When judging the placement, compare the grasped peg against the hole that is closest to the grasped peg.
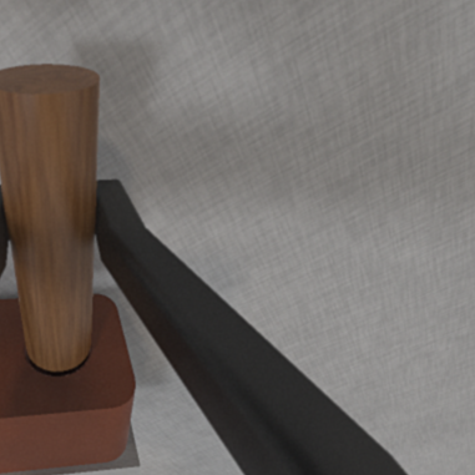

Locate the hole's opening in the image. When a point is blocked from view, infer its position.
[57, 346]
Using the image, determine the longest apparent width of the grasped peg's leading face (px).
65 px
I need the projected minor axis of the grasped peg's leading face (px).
55 px
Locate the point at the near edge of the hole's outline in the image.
[59, 375]
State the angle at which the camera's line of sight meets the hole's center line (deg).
38 degrees
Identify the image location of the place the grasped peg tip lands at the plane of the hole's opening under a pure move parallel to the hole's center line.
[59, 359]
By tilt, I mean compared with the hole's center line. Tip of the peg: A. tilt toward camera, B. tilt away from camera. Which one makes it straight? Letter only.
A
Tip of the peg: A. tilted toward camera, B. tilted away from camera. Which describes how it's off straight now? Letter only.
B
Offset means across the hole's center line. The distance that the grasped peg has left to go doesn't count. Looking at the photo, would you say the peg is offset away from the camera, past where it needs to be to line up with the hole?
No
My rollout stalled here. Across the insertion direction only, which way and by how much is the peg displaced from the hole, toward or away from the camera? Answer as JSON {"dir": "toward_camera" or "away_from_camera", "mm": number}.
{"dir": "toward_camera", "mm": 6}
